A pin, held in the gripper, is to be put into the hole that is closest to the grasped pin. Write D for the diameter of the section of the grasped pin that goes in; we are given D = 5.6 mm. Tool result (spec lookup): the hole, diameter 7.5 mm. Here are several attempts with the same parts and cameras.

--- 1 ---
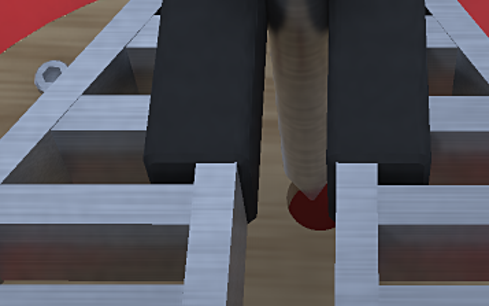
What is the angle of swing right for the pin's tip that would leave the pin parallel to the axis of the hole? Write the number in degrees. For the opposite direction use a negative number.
0.0

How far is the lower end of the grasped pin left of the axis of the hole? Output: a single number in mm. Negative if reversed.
+1

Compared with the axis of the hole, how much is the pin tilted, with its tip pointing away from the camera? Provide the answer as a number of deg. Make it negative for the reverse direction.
-0.1

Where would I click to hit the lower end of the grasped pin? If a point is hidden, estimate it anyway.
(312, 196)

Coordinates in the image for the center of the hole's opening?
(320, 197)

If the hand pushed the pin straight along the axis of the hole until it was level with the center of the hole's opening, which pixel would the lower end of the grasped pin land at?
(312, 198)

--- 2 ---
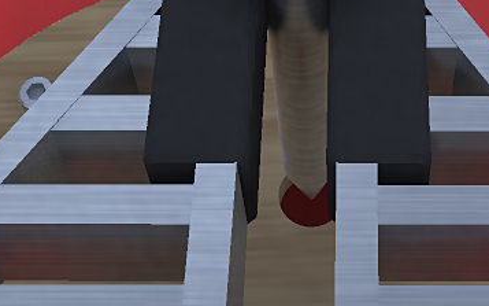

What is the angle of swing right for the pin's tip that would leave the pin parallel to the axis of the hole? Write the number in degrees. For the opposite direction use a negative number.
+0.4

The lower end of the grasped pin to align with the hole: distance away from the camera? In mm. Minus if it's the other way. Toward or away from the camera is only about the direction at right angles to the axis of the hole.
+1

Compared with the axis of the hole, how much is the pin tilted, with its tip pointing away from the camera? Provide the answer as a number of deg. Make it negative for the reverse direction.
-2.3

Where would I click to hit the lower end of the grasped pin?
(311, 195)

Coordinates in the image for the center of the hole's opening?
(311, 194)

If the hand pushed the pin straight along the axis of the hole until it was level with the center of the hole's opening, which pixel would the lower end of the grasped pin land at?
(312, 205)

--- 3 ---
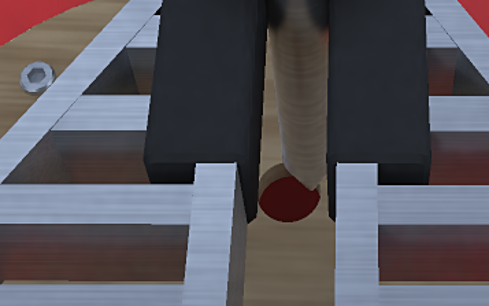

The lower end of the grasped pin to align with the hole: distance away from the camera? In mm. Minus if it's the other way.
+3

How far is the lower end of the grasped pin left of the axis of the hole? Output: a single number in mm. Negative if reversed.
-3

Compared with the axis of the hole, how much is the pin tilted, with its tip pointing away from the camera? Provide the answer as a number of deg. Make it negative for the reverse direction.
+1.5

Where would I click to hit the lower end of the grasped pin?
(311, 187)

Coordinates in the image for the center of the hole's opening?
(288, 191)

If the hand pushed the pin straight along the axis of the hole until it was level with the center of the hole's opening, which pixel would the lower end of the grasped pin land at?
(313, 214)

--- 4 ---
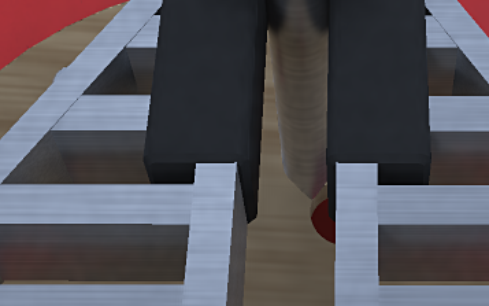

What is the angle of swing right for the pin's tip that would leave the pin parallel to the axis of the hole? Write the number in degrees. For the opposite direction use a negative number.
-2.6

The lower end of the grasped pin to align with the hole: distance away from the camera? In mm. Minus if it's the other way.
-2

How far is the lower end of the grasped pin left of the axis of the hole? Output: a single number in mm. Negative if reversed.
+4

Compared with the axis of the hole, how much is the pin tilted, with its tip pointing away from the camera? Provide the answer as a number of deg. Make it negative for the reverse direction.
0.0

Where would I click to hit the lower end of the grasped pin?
(311, 195)

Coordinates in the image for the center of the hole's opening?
(344, 211)

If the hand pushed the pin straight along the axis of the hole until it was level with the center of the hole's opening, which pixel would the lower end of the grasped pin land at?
(311, 196)

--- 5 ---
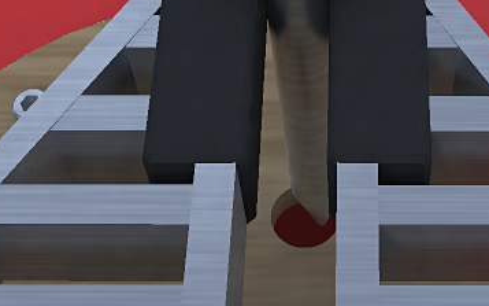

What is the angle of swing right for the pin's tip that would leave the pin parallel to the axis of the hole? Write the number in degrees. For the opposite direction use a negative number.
-1.6

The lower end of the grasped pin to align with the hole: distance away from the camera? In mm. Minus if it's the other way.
+1

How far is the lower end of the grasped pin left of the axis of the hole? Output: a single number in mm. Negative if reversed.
-2

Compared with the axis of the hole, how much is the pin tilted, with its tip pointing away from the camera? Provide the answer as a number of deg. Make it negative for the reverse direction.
0.0

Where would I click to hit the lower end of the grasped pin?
(322, 222)

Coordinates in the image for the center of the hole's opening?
(305, 215)

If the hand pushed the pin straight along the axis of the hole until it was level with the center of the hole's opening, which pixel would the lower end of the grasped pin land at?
(322, 223)

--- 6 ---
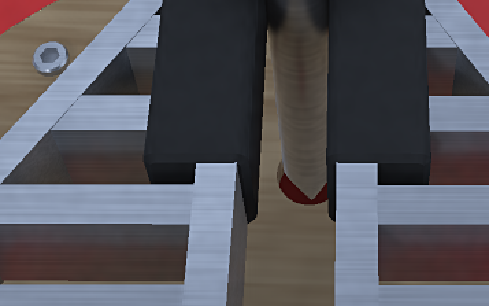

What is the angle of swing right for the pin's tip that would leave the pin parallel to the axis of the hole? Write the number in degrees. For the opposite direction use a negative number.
0.0

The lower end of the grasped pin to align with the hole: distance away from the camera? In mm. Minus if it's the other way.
+4

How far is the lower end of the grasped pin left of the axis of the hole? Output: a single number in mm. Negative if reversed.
0

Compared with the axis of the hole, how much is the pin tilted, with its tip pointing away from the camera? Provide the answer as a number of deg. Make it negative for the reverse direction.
0.0

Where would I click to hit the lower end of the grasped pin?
(311, 195)

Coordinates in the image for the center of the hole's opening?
(309, 173)

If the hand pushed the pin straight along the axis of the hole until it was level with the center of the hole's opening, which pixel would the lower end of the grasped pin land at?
(312, 205)

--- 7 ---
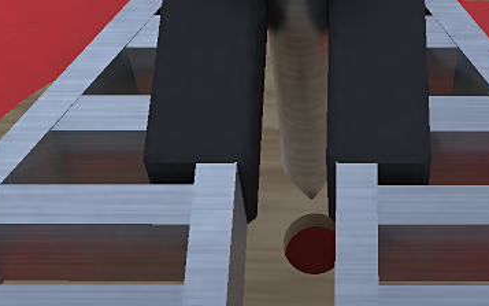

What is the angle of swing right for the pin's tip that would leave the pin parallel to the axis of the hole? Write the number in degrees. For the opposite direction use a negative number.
0.0

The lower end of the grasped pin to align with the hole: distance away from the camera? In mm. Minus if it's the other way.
0

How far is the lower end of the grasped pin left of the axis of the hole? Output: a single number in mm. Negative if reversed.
0

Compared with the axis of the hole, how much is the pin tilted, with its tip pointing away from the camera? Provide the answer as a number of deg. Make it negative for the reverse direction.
0.0

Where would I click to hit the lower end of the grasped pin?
(311, 195)

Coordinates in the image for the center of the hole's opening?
(314, 243)

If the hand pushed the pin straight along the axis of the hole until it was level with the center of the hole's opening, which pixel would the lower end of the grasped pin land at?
(314, 243)

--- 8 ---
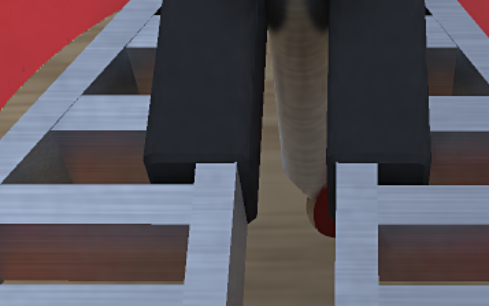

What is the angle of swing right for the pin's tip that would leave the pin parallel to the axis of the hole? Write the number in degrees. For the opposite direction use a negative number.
+10.0

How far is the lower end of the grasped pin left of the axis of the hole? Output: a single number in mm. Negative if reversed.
+2

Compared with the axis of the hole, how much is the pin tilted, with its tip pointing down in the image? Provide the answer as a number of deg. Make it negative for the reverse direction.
+10.1

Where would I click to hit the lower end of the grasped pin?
(311, 195)

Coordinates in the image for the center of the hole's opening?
(338, 203)

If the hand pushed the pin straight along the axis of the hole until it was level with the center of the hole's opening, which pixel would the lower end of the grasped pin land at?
(318, 203)
